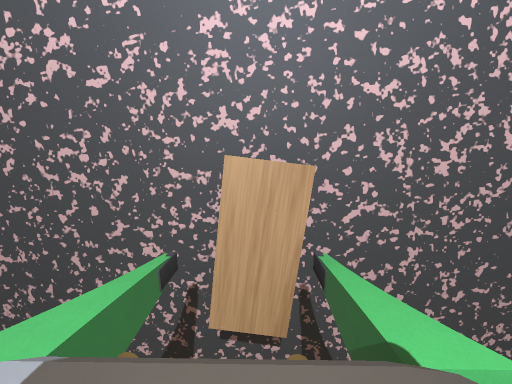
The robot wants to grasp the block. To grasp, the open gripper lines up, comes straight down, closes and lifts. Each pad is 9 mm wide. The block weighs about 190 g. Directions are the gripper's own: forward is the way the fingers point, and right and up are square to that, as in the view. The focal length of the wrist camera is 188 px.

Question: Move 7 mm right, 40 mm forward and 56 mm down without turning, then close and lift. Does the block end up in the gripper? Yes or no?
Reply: Yes

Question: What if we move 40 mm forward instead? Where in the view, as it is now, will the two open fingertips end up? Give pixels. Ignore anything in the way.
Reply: (198, 235) and (299, 235)

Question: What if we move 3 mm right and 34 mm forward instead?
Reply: (198, 239) and (304, 238)

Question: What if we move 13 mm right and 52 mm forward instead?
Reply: (216, 230) and (311, 230)

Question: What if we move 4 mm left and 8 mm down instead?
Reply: (172, 271) and (306, 271)
